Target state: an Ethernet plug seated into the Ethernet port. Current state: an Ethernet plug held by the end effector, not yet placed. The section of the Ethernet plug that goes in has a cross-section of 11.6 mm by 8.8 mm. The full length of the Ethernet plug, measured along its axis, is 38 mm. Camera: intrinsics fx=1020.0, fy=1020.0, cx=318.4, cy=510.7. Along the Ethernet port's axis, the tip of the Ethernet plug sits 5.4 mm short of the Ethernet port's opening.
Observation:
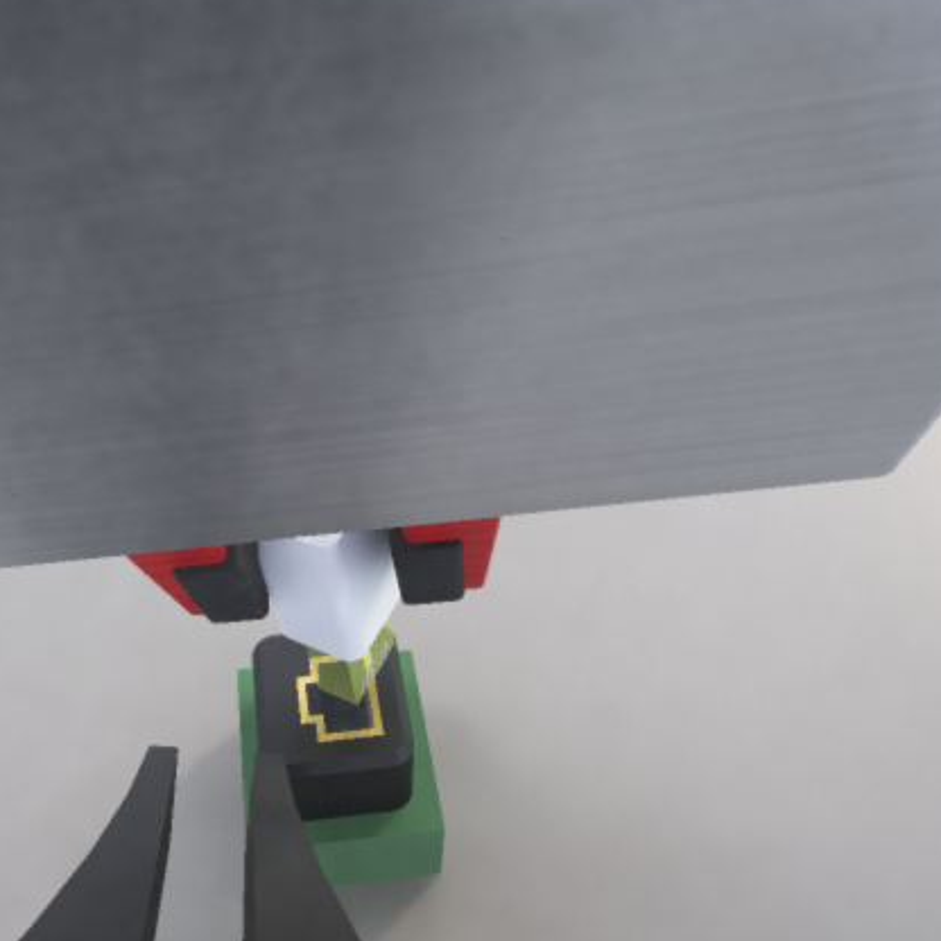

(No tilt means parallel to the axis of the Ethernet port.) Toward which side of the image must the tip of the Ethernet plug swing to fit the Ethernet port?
Left
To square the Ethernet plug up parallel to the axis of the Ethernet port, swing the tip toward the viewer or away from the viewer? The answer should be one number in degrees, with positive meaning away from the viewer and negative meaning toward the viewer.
0
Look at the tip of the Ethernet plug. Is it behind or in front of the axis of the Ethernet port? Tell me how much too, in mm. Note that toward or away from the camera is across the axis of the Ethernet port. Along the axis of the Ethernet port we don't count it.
Behind, 2 mm
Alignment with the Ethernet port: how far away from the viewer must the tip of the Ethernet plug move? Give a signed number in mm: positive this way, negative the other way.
-2
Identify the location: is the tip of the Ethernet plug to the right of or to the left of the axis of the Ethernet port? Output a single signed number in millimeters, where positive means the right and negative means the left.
2
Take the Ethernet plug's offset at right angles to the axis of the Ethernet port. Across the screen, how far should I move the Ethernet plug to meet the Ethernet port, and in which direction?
2 mm to the left
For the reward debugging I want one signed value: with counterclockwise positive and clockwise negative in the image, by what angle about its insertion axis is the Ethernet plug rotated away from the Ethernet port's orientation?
-36°
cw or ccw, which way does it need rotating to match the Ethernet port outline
ccw
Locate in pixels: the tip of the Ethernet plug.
(357, 666)
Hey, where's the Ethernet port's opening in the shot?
(345, 695)
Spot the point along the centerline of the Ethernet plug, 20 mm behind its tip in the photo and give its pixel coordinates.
(338, 586)
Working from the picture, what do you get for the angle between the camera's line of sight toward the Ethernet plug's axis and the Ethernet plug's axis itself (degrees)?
32°
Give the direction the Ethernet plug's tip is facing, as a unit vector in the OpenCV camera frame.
[0.15, 0.64, 0.75]
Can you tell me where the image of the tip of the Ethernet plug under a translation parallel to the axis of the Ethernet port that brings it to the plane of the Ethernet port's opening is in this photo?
(357, 685)
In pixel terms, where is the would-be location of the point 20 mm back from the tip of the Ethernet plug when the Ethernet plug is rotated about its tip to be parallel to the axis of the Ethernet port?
(352, 584)
